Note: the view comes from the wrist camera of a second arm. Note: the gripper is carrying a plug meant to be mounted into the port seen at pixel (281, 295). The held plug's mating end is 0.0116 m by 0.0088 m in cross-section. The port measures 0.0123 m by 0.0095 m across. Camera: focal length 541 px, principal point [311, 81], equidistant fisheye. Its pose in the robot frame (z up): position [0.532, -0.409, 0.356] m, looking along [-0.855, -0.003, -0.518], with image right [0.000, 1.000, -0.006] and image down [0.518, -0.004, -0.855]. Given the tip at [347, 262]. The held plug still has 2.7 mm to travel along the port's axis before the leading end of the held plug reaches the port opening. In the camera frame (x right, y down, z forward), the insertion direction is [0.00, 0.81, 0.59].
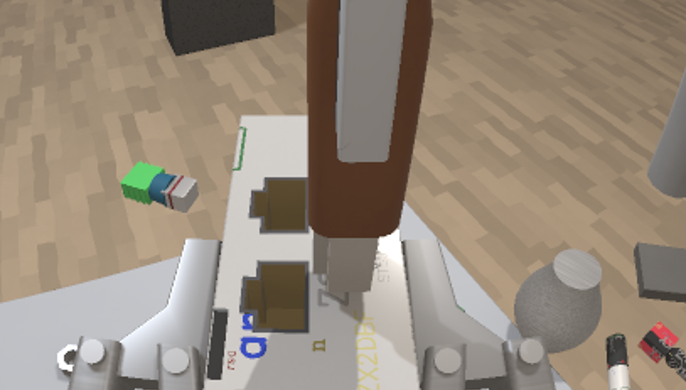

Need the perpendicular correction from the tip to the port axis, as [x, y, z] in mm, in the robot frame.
[4.7, -10.5, -0.3]
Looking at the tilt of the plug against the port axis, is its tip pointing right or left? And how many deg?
left, 0.2 deg
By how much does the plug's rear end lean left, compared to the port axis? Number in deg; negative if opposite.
-0.2
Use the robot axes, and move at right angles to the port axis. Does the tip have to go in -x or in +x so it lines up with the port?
+x
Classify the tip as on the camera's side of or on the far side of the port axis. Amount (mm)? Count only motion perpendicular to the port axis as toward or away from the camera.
far side, 4.8 mm
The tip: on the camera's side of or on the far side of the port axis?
far side
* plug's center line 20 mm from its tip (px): [354, 177]
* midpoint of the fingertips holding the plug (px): [352, 76]
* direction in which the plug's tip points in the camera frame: [0.00, 0.80, 0.59]
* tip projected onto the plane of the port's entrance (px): [346, 271]
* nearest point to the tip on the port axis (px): [280, 286]
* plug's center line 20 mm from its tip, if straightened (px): [354, 177]
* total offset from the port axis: 11.5 mm
